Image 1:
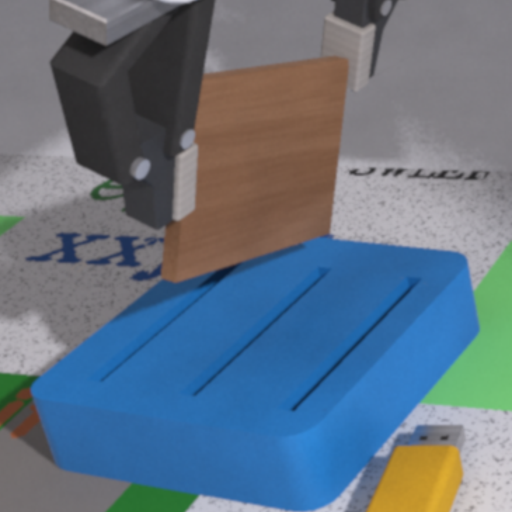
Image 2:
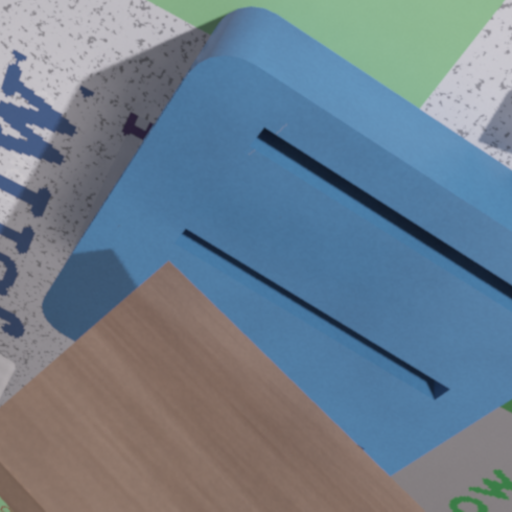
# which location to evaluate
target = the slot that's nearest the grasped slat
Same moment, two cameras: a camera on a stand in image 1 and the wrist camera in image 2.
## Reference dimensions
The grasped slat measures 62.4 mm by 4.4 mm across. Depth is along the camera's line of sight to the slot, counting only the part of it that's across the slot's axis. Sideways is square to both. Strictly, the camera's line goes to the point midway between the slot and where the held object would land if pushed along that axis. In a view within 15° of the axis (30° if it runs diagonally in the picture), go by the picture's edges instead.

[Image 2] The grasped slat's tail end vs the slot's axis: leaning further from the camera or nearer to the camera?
nearer

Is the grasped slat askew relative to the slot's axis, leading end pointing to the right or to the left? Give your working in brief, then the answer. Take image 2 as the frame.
Leading end at [292, 394]
20 mm back along its center line: [252, 473]
If it were straight, that would be at [273, 508]
The difference has a component of 25.3 px to the left
At about 6.89 px/mm, that's 25.3 / 6.89 = 3.7 mm
Its tail end leans asin(3.7 / 20) = 11° that way, so its leading end points to the right
Answer: right

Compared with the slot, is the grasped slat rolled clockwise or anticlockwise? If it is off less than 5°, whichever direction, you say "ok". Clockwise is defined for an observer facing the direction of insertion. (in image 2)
ok

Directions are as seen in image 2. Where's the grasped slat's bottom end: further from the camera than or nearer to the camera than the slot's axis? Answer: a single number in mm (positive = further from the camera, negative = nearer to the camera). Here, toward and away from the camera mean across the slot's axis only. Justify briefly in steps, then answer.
Image 2: leading end at [292, 394], slot at [314, 317]
Image 1: leading end at [251, 254], slot at [260, 327]
Let g be the gap along the axis, d the offset away from image 2's camera, and s the offset to the right in image 2
s ≈ -1.9 mm
In image 2 it looks 13.4 mm out along the axis: 0.73 g + 0.69 d + 0.01 s = 13.4
In image 1 it looks 2.3 mm across the axis (right is positive): -0.97 d - 0.23 s = 2.3
Solving: g = 20.2 mm, d = -1.9 mm
Answer: -1.9

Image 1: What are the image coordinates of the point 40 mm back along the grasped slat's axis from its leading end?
[266, 102]

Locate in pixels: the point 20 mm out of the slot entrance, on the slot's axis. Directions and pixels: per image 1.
[243, 260]

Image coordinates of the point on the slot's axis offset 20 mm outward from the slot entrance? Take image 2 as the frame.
[301, 402]

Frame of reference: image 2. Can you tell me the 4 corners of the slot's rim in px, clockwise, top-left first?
[185, 228], [450, 389], [434, 400], [174, 243]

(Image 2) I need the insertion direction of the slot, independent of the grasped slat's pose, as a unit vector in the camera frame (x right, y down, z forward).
[0.21, -0.51, 0.83]

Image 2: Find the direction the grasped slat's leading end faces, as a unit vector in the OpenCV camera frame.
[0.36, -0.22, 0.91]

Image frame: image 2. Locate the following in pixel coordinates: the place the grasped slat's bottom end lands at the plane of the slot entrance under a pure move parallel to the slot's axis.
[306, 308]

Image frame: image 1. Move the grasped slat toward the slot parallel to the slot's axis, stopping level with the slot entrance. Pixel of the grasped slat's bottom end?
[268, 322]

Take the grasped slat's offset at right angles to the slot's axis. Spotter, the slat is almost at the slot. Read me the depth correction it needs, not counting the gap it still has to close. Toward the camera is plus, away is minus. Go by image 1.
+1.4 mm

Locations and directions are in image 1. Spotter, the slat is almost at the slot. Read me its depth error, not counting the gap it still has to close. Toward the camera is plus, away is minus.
-1.4 mm
